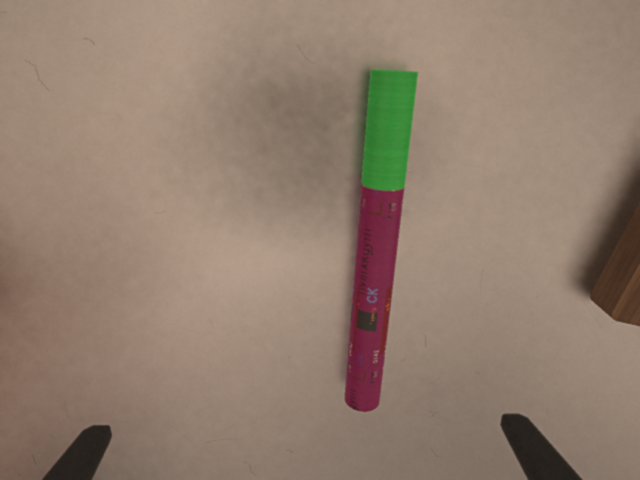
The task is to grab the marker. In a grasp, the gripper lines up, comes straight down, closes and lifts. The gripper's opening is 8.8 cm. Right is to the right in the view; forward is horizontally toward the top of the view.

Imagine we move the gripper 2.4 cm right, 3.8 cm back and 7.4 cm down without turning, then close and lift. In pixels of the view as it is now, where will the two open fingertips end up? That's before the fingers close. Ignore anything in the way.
(258, 364) and (475, 359)

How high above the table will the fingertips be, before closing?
2.0 cm

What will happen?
The fingers miss it, and close on air.

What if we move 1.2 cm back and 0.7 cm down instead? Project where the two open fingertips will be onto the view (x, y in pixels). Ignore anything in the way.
(130, 445) and (482, 435)
